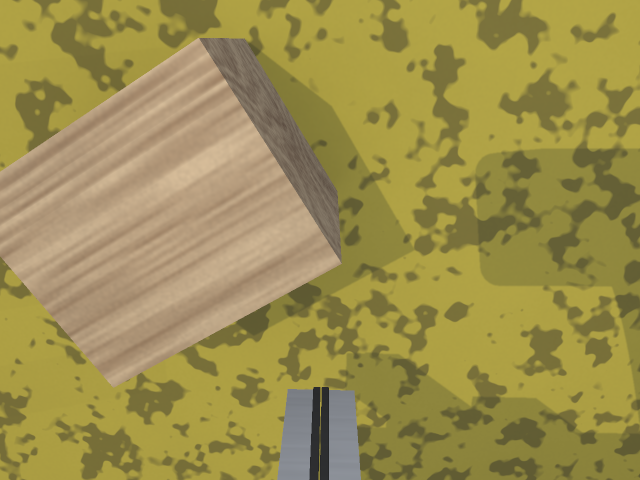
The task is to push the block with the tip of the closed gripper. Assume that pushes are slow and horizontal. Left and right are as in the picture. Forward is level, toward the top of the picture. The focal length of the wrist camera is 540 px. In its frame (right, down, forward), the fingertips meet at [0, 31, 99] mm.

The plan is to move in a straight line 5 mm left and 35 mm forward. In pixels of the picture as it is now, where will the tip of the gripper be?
[288, 228]

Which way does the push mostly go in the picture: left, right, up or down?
up

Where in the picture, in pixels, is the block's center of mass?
[185, 195]

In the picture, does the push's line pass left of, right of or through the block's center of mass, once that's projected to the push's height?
Right of it

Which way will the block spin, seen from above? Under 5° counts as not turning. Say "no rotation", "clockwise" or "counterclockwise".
counterclockwise

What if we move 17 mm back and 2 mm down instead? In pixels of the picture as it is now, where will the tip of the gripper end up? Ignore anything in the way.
[320, 471]

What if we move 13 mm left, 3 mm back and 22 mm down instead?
[262, 357]
